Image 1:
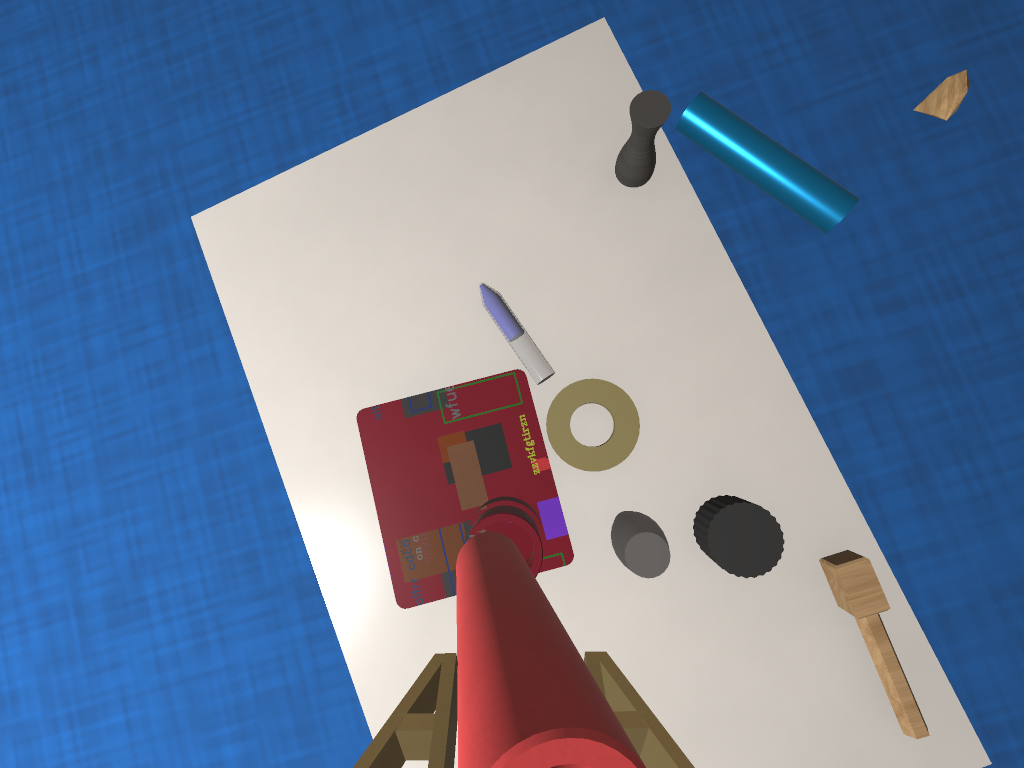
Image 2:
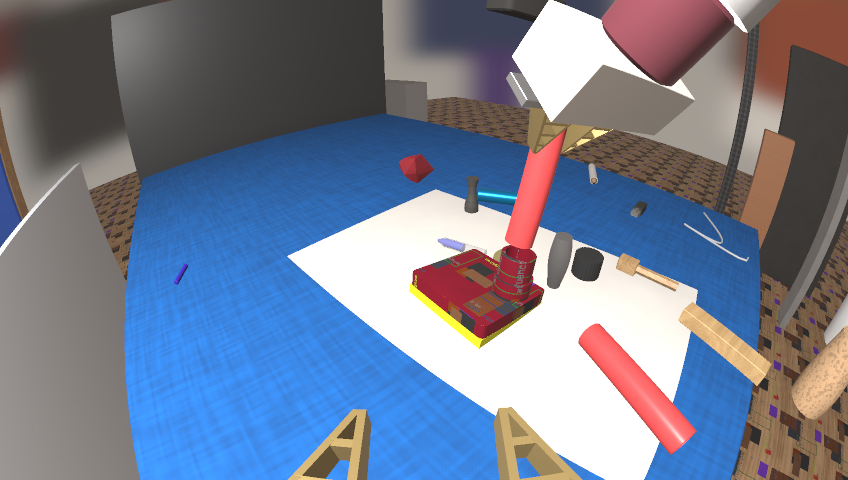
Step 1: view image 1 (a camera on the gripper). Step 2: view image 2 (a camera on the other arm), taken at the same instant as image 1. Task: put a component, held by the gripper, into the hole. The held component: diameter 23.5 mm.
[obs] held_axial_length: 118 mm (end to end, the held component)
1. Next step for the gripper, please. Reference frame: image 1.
Tilt the component's back end 7 degrees to the left, pivoting on its tip. Shift the component 4.7 mm to the right and 1.5 mm toward the top of the picture. Then guide it straight in.

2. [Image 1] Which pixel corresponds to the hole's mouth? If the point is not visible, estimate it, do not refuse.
[503, 553]

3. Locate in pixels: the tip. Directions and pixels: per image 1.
[489, 565]

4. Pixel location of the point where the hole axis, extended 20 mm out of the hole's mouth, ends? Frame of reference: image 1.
[501, 567]

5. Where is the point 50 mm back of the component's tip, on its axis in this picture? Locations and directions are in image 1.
[503, 617]

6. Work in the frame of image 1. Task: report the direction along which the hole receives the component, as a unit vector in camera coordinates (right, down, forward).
[0.00, 0.13, 0.99]

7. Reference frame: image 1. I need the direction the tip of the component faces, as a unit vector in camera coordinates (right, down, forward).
[-0.12, 0.12, 0.98]

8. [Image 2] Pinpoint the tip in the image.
[518, 242]

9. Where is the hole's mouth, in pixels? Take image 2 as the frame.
[519, 253]

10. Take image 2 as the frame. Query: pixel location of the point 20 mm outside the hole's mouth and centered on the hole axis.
[523, 231]

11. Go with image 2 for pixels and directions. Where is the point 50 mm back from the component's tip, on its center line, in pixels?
[536, 183]

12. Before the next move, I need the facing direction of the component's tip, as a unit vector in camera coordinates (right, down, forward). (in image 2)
[-0.19, 0.90, 0.39]

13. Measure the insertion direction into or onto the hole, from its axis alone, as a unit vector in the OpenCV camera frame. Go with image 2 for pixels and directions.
[-0.07, 0.90, 0.44]

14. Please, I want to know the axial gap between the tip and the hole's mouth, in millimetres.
11.7 mm

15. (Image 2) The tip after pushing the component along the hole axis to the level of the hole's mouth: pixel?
[515, 254]

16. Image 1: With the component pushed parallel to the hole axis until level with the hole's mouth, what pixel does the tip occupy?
[491, 557]

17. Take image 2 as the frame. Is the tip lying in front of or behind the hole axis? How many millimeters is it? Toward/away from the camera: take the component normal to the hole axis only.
in front, 4.3 mm

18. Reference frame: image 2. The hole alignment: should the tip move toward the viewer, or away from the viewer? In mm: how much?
away, 4.3 mm
